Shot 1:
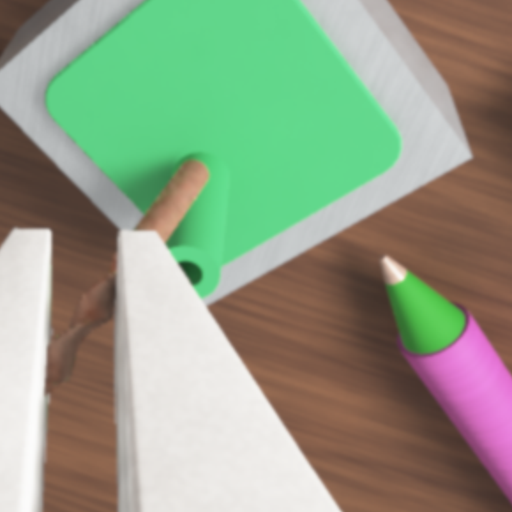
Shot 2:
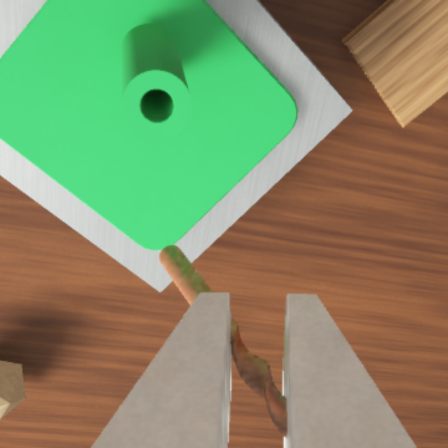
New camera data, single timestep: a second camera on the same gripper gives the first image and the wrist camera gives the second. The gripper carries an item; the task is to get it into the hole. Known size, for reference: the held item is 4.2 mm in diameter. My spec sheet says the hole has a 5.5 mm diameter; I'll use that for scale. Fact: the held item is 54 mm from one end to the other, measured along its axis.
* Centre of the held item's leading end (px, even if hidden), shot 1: (195, 171)
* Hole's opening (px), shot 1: (186, 274)
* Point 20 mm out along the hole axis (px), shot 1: (173, 355)
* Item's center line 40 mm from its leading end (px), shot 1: (69, 345)
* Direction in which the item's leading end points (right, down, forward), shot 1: [0.43, -0.57, 0.70]
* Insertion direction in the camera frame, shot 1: [0.18, -0.61, 0.78]
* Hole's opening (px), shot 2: (157, 106)
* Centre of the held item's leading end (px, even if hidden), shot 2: (169, 254)
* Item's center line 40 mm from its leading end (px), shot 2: (267, 387)
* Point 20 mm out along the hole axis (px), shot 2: (164, 152)
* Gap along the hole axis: 7 mm
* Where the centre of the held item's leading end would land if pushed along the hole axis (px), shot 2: (167, 235)
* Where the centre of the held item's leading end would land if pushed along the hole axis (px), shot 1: (199, 147)

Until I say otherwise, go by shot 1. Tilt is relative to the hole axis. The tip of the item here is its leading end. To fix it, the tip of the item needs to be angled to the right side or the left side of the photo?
It needs to be angled to the left side.

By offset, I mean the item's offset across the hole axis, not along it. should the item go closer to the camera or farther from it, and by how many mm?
farther from the camera, 24 mm

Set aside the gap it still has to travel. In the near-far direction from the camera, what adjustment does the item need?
Move it farther from the camera.

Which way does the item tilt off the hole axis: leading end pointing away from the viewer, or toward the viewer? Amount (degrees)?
Toward, 1.8°

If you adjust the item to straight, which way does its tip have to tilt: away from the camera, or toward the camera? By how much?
Away from the camera, 1.8 degrees
